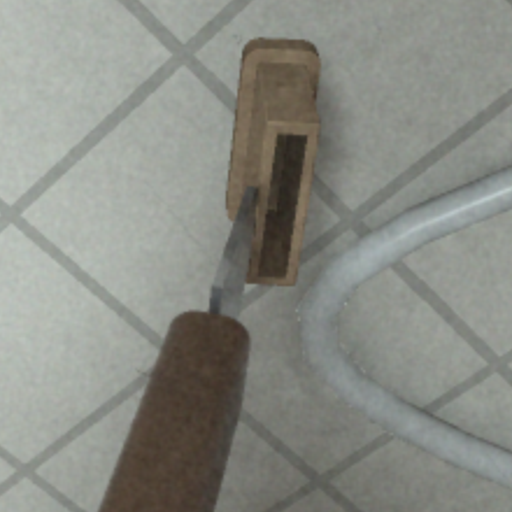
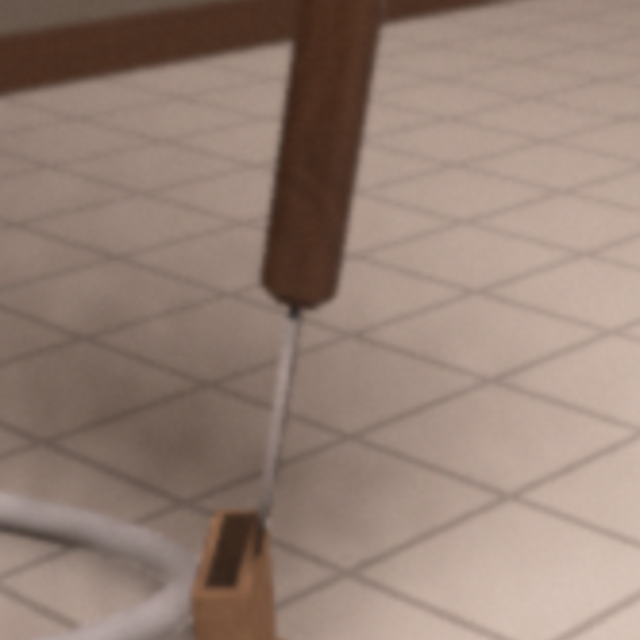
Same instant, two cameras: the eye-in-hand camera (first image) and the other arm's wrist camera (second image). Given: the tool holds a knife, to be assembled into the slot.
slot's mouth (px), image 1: [281, 208]
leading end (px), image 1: [251, 224]
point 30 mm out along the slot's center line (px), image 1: [300, 331]
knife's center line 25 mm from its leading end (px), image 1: [221, 318]
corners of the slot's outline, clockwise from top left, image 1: [276, 133], [307, 135], [286, 278], [257, 276]
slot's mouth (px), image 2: [230, 549]
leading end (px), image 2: [261, 538]
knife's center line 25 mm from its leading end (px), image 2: [288, 361]
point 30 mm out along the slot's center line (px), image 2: [212, 327]
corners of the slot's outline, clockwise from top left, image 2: [224, 512], [255, 512], [236, 588], [203, 588]
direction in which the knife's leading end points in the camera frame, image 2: [-0.22, 0.85, 0.48]
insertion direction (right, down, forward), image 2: [-0.02, 0.87, 0.49]
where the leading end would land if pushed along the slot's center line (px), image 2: [261, 540]
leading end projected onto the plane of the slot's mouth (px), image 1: [251, 223]
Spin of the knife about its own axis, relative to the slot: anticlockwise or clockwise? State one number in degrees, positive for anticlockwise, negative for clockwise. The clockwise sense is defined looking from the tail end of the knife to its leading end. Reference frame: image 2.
0
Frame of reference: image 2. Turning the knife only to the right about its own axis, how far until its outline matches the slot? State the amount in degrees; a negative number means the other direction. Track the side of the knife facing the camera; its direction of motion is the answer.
0
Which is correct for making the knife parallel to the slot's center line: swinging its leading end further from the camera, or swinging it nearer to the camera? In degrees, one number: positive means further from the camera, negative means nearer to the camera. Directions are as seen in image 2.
-2
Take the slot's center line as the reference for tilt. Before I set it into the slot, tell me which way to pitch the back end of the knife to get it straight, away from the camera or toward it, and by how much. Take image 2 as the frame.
Away from the camera by 2°
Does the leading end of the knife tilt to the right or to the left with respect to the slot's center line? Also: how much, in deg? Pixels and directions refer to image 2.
11° left
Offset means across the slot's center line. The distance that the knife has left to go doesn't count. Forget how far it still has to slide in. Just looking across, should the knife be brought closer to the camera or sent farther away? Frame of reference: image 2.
closer
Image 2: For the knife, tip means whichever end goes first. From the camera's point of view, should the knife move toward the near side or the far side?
Toward the near side.
